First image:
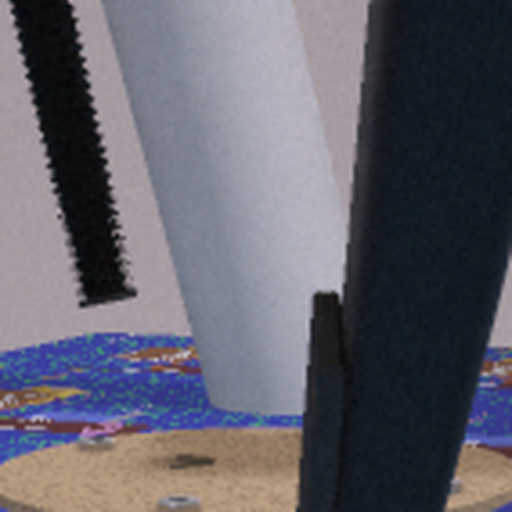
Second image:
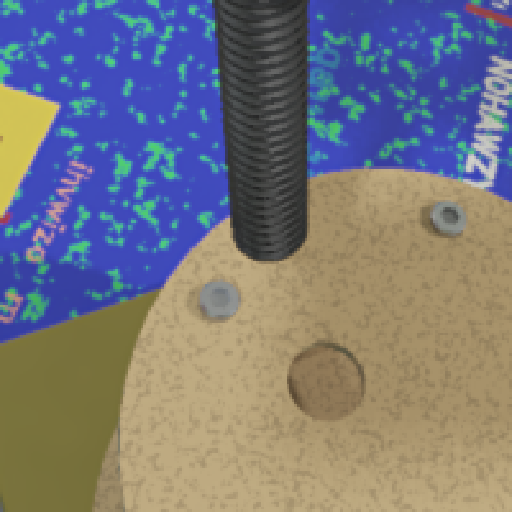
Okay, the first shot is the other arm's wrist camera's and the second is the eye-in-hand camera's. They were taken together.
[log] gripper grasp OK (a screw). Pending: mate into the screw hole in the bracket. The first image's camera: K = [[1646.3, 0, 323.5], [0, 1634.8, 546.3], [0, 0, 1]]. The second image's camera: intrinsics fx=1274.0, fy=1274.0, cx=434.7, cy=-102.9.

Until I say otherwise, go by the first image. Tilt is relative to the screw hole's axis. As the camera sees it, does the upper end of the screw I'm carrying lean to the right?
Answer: No

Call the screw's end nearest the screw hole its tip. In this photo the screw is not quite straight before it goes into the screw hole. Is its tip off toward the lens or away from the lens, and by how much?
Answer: Toward the lens, 6°

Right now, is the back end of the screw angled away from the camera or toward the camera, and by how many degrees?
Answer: Away from the camera, 6 degrees

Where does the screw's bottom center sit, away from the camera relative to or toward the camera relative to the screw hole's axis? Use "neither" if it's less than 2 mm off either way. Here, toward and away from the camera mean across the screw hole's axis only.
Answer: away

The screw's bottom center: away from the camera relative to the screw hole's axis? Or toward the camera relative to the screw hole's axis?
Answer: away

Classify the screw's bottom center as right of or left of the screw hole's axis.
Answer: left

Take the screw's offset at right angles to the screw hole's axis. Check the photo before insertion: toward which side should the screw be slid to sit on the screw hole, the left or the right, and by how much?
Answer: The right, 10.5 mm
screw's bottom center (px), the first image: (108, 302)
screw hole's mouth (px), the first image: (181, 461)
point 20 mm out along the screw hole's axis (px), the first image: (178, 331)
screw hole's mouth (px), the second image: (326, 380)
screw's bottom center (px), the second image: (270, 230)
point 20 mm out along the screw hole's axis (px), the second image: (360, 319)
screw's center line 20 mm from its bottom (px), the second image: (266, 136)
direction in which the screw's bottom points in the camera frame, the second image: [-0.07, 0.72, 0.69]
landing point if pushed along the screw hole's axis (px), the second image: (238, 309)
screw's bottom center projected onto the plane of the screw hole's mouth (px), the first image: (113, 450)
